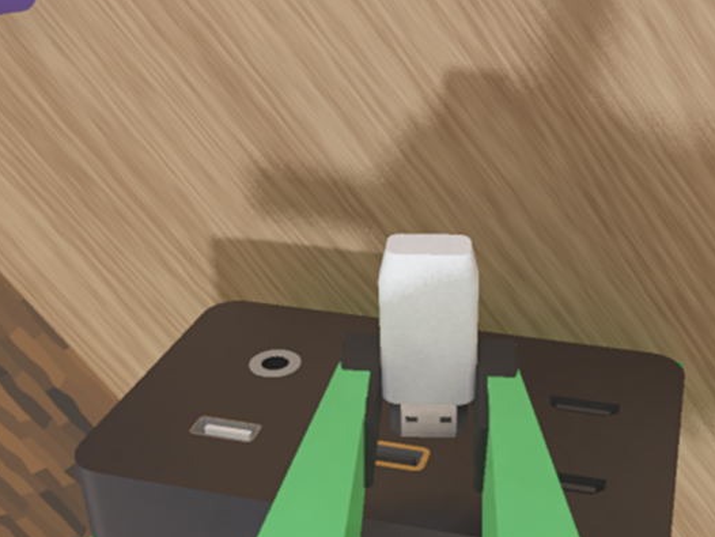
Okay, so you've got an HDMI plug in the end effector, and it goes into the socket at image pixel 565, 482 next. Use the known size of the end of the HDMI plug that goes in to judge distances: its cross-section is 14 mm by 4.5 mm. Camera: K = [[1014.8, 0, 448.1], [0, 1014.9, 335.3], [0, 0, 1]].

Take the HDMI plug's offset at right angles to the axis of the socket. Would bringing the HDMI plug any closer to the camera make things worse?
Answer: No
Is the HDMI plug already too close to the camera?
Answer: No
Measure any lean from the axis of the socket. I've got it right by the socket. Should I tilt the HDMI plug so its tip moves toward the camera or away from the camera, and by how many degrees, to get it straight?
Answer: Tip toward the camera, 4°
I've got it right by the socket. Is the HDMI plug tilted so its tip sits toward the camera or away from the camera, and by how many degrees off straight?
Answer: Tip away from the camera, 4°
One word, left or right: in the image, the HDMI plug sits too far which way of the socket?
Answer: left
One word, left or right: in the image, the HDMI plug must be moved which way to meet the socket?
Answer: right
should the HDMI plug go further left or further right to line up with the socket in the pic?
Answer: further right
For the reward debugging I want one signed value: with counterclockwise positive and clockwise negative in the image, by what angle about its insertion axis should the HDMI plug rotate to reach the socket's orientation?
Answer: -13°
